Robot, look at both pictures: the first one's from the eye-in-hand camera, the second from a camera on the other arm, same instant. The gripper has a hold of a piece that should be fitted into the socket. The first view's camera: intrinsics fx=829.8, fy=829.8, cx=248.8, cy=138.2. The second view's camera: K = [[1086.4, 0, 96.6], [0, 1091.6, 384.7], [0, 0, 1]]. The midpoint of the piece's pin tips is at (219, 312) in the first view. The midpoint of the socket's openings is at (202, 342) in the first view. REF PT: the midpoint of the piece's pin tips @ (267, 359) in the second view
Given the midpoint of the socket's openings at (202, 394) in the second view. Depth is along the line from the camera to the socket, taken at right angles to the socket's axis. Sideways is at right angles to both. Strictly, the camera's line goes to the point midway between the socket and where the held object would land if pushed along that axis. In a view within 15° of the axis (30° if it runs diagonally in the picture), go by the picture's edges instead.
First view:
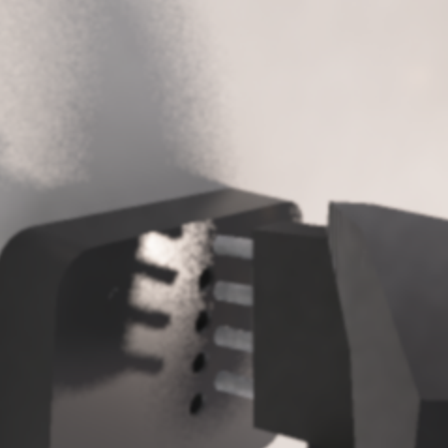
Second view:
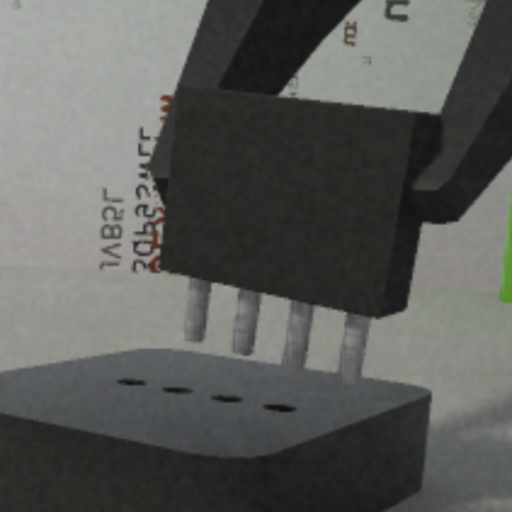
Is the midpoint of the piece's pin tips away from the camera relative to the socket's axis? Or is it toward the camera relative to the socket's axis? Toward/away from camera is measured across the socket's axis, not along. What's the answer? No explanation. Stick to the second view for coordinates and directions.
toward

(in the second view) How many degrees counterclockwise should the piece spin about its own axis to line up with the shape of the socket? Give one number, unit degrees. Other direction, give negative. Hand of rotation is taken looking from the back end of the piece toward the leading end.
0

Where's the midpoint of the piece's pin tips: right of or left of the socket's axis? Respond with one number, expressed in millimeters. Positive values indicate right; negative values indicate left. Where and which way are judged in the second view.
8.5

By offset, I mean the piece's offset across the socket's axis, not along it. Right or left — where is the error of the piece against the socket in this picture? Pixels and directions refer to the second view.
Right

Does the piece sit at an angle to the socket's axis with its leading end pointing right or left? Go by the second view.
left

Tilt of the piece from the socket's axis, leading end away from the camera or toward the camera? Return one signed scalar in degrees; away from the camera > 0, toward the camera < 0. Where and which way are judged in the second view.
5

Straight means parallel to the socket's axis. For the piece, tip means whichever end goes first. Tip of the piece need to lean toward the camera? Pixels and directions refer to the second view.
Yes
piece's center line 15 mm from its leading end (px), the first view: (293, 327)
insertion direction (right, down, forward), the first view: [-0.79, -0.15, 0.59]
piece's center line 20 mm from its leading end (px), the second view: (288, 213)
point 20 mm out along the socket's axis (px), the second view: (212, 251)
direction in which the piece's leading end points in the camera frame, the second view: [-0.10, 0.95, 0.28]
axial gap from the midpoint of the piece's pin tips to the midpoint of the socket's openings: 5.8 mm
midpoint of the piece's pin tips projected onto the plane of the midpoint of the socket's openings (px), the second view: (263, 400)
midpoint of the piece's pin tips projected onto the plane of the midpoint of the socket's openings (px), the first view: (194, 304)
